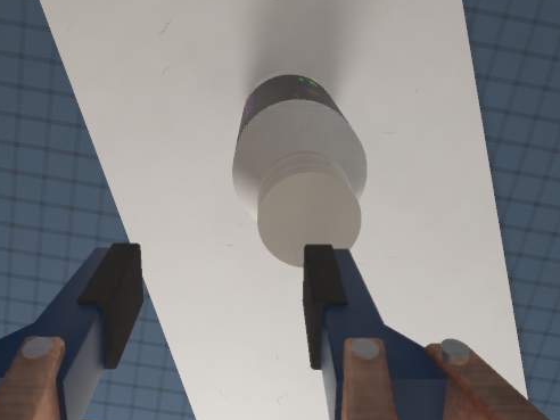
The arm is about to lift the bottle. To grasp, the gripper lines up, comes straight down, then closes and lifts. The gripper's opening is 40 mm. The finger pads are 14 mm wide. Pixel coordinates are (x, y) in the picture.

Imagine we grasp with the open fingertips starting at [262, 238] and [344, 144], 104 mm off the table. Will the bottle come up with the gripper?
Yes
